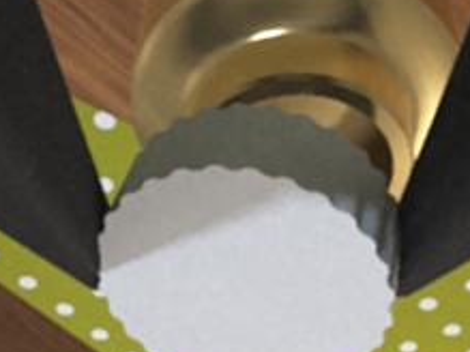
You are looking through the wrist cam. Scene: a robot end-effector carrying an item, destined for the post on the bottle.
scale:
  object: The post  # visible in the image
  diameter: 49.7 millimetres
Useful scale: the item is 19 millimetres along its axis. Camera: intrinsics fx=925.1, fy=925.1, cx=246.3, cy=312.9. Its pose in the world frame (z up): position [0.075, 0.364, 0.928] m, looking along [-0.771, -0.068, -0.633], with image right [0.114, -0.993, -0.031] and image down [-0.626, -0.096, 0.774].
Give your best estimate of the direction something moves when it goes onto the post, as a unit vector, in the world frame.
[0.00, 0.00, -1.00]
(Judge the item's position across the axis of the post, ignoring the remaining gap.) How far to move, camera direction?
3.4 mm away from the camera.
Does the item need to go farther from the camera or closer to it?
Farther from the camera, by 3.4 mm.
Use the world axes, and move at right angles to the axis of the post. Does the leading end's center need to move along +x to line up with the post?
no
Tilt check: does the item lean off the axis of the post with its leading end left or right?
right
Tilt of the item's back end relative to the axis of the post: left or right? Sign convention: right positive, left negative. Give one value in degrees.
-10
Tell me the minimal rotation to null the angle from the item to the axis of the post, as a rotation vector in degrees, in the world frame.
[10, -5, 0]
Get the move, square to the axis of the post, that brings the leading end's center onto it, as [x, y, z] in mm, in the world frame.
[-2.4, -7.8, 0.0]
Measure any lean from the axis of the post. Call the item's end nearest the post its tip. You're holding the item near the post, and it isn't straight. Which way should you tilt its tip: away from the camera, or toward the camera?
toward
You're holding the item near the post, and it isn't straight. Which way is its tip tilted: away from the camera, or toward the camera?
away
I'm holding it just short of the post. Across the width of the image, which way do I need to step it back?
To the right.
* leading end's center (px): (260, 226)
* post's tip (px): (297, 173)
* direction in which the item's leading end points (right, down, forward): [0.20, -0.69, 0.70]
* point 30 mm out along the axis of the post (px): (297, 279)
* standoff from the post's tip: 19.4 mm
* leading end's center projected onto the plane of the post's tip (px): (262, 160)
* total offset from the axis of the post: 8.1 mm
